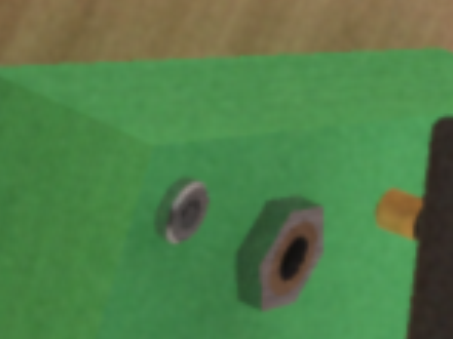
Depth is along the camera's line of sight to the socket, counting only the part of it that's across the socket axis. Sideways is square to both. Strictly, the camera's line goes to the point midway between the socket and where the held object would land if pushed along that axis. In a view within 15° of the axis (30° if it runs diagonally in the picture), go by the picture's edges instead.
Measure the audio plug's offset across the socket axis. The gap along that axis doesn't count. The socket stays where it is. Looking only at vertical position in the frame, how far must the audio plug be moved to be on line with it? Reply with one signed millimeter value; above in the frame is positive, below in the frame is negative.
-6.9 mm
